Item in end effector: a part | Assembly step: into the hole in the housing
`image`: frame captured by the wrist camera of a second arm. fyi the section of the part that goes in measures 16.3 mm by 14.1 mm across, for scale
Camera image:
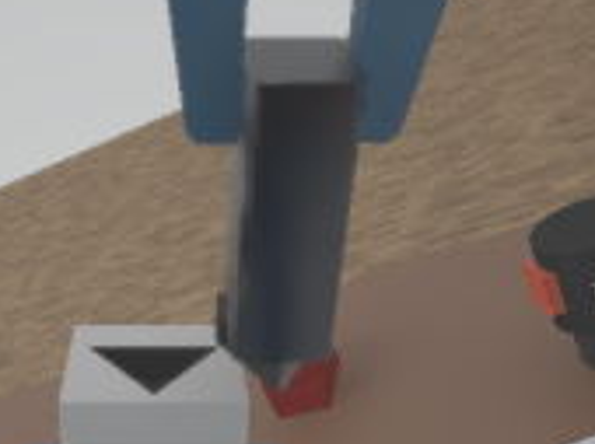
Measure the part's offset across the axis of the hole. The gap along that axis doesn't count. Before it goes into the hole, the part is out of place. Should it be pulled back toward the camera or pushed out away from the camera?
Pushed out
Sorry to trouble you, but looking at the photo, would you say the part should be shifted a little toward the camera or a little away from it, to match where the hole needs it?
away
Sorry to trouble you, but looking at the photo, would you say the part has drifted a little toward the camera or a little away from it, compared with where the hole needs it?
toward
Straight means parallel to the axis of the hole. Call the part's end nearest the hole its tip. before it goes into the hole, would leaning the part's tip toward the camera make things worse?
no
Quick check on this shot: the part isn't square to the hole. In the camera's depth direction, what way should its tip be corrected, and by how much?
Toward the camera, 11°
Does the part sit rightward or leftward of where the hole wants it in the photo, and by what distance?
Rightward, 17.7 mm
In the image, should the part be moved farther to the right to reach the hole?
No
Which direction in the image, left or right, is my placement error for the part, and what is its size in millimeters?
Right, 17.7 mm
